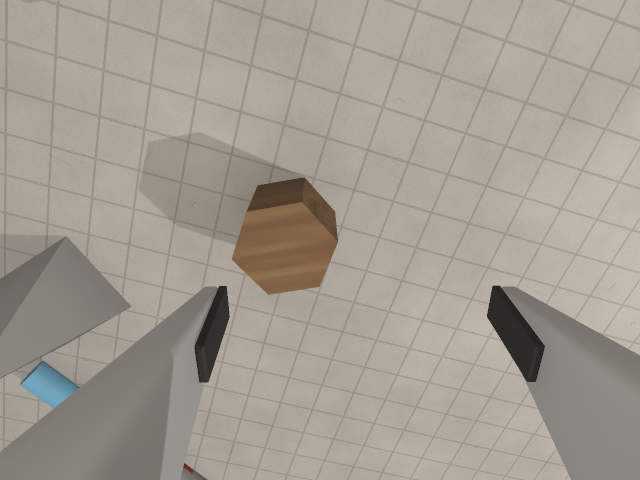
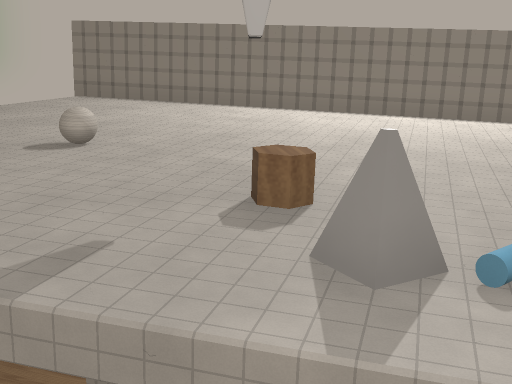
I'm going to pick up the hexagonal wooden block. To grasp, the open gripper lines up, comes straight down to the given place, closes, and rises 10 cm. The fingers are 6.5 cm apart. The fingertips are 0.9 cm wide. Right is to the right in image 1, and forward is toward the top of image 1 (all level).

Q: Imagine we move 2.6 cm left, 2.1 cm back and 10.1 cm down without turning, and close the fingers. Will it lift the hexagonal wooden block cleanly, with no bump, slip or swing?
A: Yes.

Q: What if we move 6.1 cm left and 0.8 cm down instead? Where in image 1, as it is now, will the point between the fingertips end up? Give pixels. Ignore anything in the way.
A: (127, 285)

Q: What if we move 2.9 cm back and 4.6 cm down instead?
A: (345, 301)

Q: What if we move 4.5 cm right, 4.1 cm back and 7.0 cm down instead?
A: (444, 294)

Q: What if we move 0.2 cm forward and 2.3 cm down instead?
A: (352, 253)

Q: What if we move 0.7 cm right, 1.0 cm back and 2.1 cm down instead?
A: (375, 292)

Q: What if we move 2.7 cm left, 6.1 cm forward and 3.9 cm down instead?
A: (256, 32)
